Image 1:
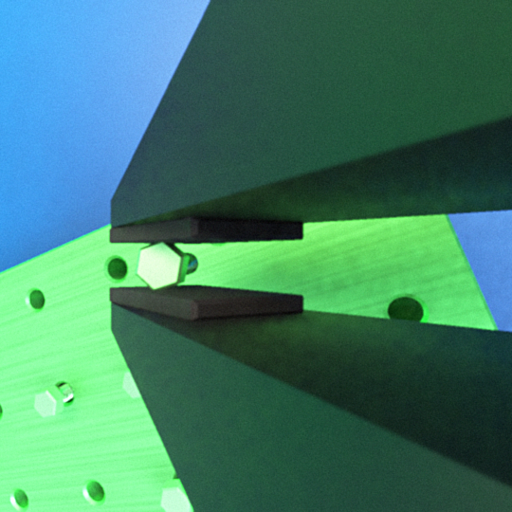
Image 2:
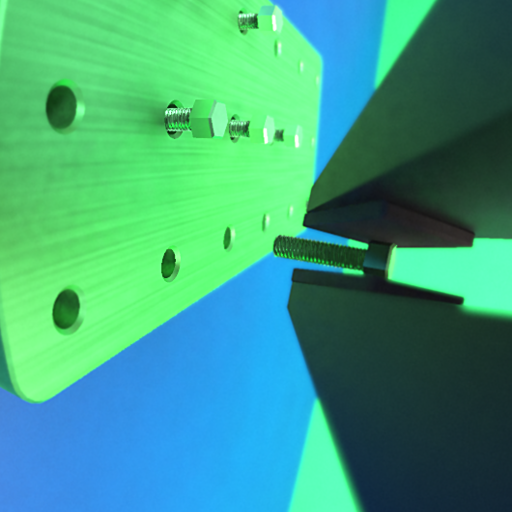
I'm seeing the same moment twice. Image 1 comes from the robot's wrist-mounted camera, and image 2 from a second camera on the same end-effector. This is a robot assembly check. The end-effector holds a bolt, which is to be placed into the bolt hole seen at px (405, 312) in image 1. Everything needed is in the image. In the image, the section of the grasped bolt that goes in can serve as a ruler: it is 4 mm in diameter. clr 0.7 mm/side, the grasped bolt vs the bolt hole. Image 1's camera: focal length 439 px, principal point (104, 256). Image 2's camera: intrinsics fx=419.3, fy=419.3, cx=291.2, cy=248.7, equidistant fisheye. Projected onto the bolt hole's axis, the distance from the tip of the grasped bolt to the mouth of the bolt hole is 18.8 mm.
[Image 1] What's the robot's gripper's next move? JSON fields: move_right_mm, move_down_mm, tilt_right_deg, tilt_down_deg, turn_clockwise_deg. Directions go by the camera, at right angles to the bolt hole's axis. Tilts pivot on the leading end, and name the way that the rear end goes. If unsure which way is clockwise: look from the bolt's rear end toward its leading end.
{"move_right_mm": 33.4, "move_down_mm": 8.6, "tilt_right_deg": -7, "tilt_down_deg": 3, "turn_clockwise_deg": 0}
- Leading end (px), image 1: (187, 263)
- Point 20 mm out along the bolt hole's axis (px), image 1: (422, 335)
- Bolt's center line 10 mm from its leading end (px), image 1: (174, 264)
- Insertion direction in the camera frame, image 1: [0.49, -0.05, 0.87]
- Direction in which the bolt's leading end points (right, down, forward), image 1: [0.38, 0.00, 0.92]
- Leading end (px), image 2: (276, 245)
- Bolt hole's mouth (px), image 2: (65, 106)
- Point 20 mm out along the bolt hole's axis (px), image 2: (213, 99)
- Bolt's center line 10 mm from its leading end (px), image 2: (335, 255)
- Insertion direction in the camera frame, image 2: [-0.96, -0.13, 0.25]
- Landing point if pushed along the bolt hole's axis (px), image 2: (178, 232)
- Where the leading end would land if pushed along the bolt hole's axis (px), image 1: (216, 258)

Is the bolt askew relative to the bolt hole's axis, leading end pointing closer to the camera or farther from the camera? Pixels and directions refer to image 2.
Farther
